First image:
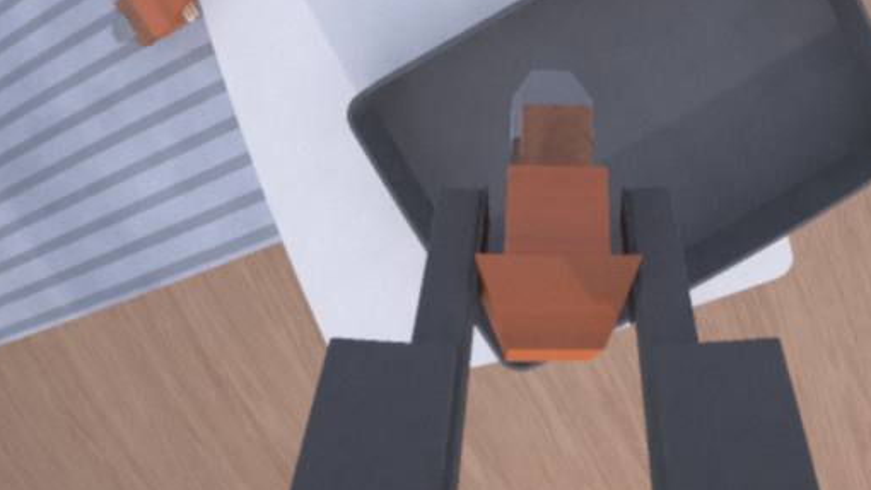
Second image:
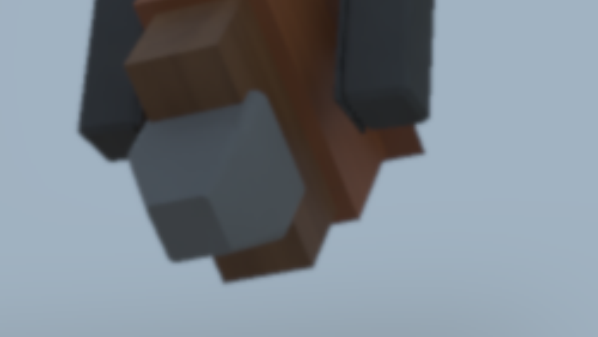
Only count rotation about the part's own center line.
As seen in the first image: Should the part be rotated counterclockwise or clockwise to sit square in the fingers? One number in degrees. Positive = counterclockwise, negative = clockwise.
4
